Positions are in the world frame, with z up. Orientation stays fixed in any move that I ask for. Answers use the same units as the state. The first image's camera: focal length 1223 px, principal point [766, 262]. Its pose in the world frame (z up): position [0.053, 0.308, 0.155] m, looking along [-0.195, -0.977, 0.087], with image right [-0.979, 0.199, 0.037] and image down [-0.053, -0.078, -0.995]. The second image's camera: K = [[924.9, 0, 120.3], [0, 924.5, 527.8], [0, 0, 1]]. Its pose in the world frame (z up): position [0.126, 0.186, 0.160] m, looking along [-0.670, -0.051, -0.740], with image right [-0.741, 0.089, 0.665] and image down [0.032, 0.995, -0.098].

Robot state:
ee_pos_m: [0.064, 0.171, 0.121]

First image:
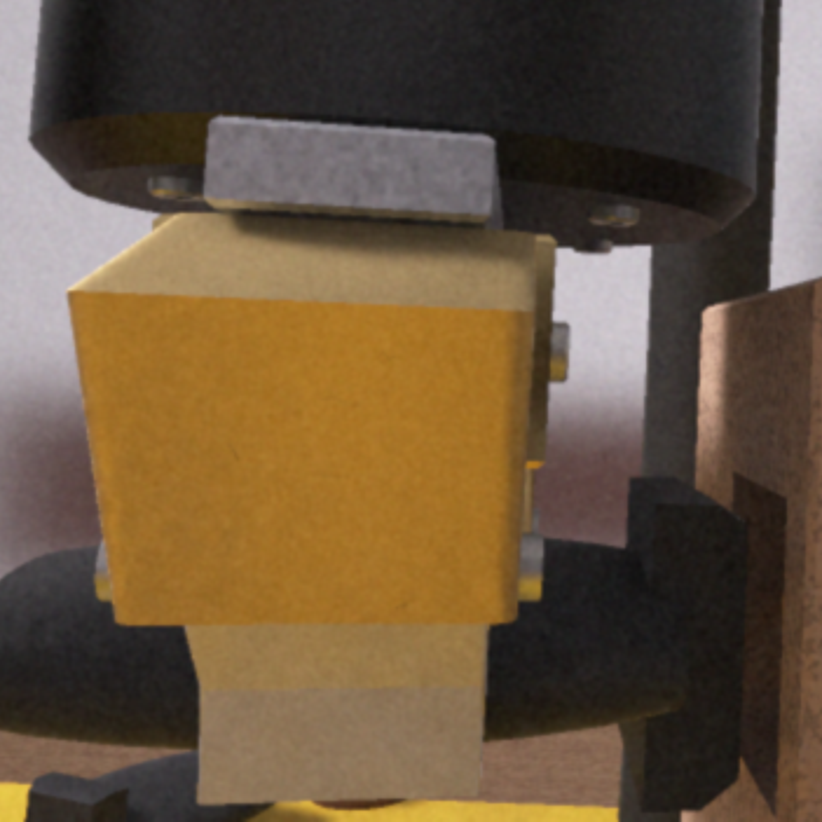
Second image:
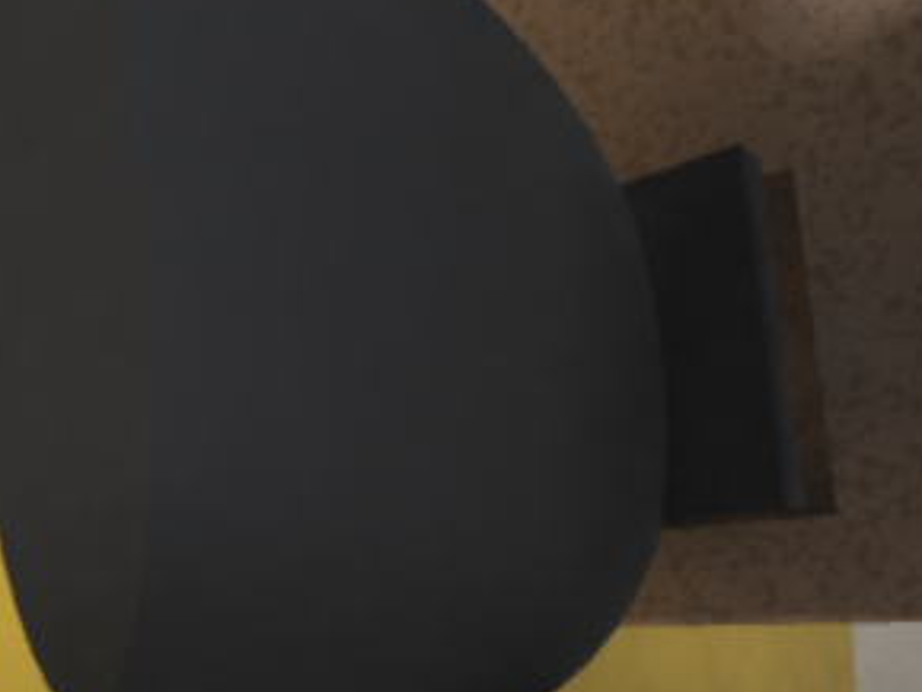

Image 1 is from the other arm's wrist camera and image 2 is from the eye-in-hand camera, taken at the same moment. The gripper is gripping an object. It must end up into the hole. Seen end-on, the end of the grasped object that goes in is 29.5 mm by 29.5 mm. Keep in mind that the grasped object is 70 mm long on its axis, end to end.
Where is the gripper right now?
[0.064, 0.171, 0.121]

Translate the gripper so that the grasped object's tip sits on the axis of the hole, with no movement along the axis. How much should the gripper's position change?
[0.000, 0.000, 0.000]
